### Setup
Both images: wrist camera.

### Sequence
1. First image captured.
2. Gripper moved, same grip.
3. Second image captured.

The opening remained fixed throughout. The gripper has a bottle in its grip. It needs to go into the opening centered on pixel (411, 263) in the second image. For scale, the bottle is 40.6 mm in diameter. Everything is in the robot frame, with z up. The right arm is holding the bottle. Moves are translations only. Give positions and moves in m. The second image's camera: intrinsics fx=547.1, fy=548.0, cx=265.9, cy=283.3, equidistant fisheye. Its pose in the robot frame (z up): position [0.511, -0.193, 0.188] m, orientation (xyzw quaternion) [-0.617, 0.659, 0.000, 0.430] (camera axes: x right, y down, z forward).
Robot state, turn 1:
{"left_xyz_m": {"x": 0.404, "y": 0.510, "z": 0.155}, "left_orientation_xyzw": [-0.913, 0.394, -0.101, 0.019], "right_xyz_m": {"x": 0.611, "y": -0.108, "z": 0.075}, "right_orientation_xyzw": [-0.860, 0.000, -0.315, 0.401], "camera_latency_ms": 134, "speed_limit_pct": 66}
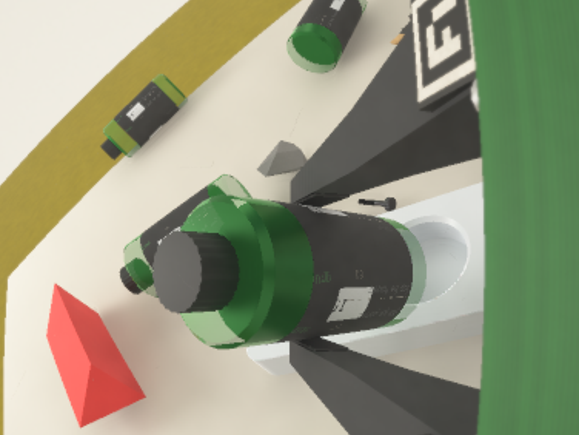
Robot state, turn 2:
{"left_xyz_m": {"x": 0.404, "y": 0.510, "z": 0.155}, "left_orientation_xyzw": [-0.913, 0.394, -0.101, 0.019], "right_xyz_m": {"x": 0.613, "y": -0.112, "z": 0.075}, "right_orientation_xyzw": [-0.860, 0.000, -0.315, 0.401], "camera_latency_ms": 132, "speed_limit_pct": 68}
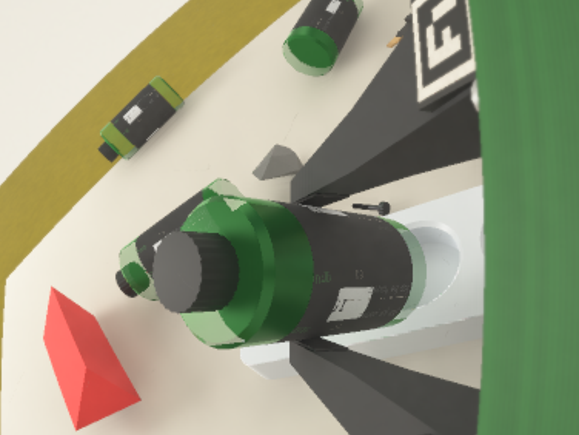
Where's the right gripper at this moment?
{"x": 0.613, "y": -0.112, "z": 0.075}

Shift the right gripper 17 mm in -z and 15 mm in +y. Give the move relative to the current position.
{"x": 0.000, "y": 0.015, "z": -0.017}

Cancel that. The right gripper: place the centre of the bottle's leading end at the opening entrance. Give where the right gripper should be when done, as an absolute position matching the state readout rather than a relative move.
{"x": 0.633, "y": -0.115, "z": 0.051}
